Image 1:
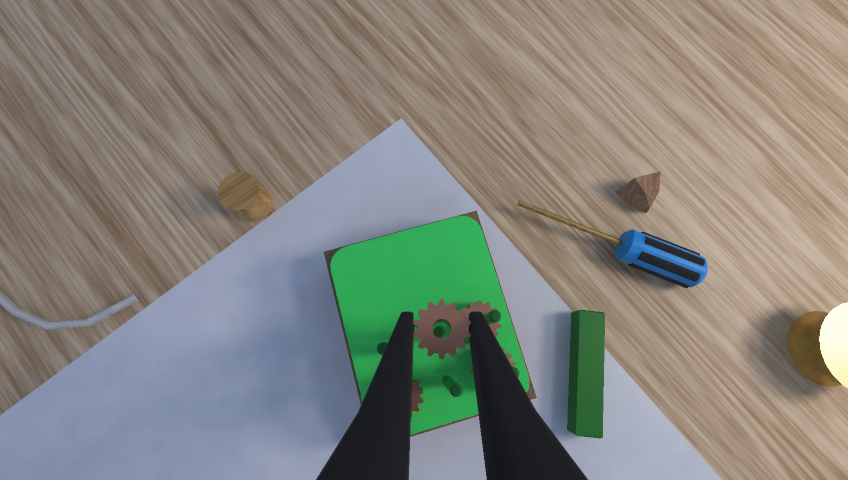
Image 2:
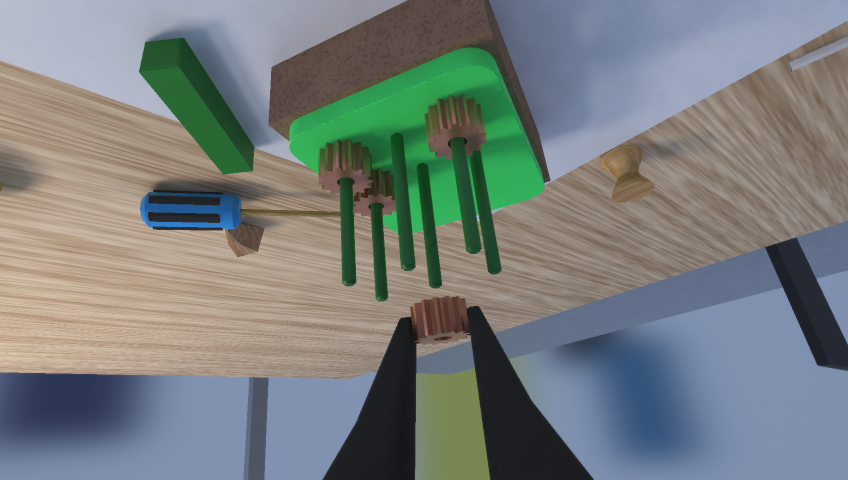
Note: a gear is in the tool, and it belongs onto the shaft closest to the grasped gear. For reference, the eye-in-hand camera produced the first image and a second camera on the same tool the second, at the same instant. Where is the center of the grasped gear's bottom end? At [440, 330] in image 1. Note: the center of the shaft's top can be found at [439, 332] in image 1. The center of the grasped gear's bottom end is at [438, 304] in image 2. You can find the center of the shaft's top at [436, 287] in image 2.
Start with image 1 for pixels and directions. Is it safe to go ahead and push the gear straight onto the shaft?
Yes. It's lined up and straight, so slide it straight on.
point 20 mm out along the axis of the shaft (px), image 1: [442, 330]
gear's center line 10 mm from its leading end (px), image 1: [441, 329]
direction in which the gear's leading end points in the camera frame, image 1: [0.00, 0.25, 0.97]
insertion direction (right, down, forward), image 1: [-0.02, 0.22, 0.98]
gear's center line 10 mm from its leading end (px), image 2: [441, 329]
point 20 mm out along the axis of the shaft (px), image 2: [441, 337]
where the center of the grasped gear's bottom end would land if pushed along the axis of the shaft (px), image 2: [436, 287]
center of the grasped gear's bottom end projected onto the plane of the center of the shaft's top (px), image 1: [439, 331]
